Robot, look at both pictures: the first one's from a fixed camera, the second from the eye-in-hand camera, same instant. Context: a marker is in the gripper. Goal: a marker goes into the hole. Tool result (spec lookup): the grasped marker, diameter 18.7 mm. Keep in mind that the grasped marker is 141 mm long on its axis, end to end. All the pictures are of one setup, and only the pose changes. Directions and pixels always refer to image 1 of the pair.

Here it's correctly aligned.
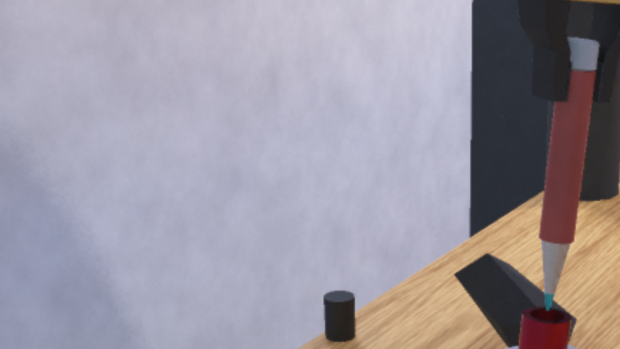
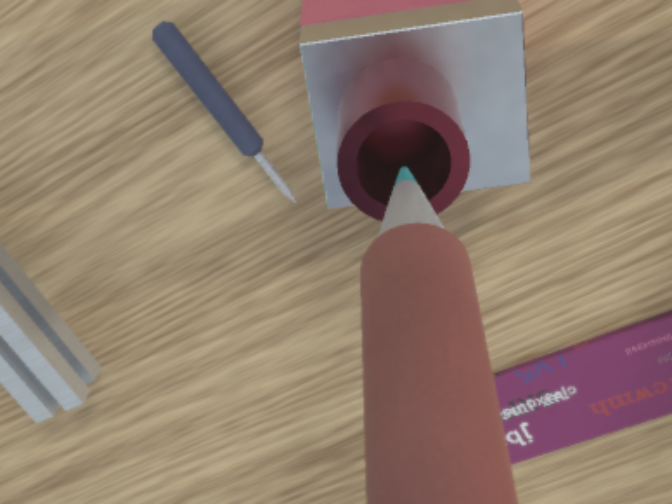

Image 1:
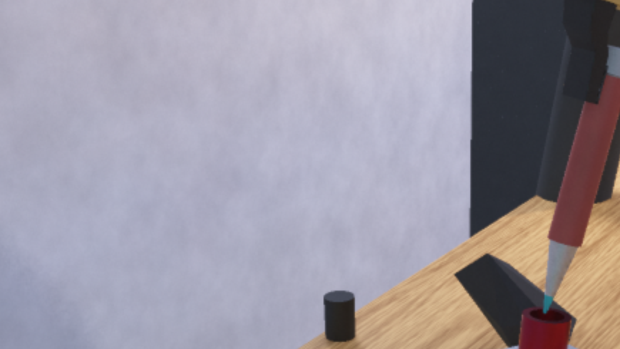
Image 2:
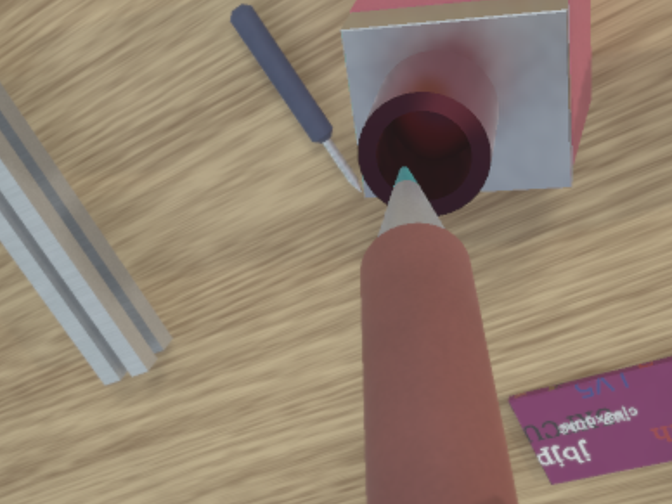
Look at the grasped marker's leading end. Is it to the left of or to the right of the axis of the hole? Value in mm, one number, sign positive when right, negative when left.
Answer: -1.4
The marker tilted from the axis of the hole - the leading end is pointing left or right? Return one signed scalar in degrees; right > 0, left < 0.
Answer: -8
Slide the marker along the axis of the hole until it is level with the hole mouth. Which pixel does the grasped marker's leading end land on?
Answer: (544,317)
